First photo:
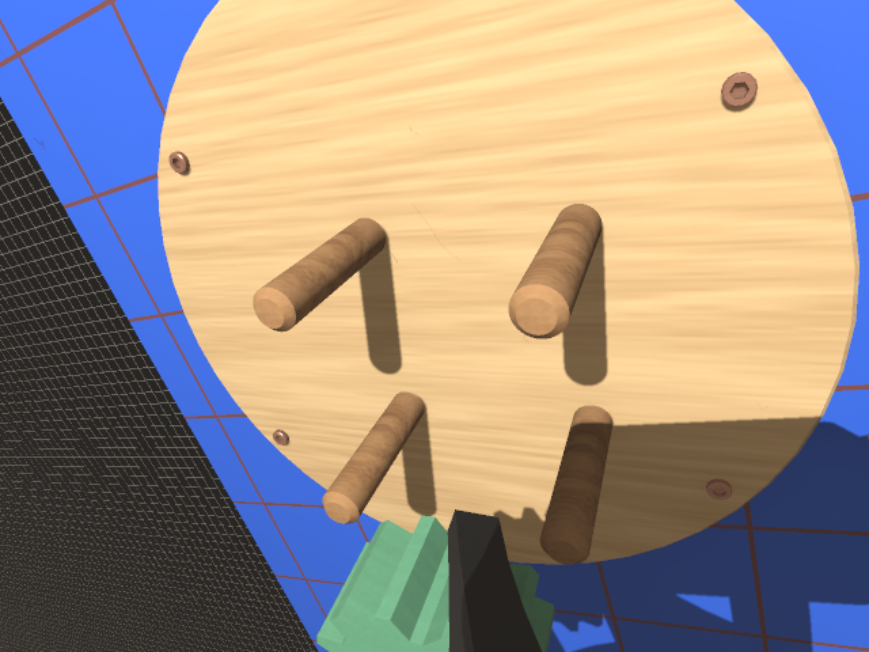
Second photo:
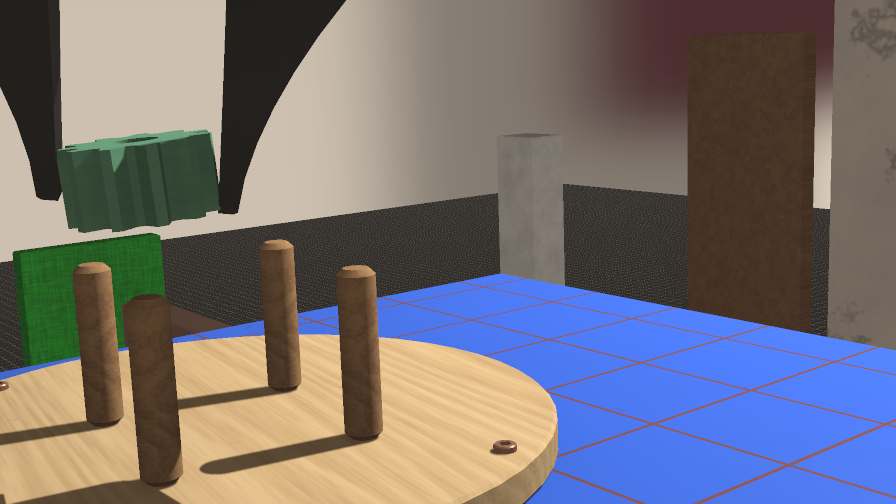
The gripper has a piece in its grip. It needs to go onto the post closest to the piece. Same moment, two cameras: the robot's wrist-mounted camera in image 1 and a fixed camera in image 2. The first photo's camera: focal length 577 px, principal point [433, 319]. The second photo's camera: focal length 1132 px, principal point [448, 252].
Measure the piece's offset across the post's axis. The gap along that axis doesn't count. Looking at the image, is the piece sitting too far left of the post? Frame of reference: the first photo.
Yes

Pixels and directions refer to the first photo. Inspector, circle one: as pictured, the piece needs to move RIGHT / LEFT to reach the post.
Right

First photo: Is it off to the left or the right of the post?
left

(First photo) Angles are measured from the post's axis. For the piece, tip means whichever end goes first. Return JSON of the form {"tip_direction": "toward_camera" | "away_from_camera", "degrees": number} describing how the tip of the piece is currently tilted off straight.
{"tip_direction": "toward_camera", "degrees": 4}

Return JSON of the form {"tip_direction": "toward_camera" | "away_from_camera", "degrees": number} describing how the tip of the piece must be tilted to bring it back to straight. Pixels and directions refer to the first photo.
{"tip_direction": "away_from_camera", "degrees": 4}

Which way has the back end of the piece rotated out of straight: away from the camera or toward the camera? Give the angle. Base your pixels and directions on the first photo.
Away from the camera, 4°
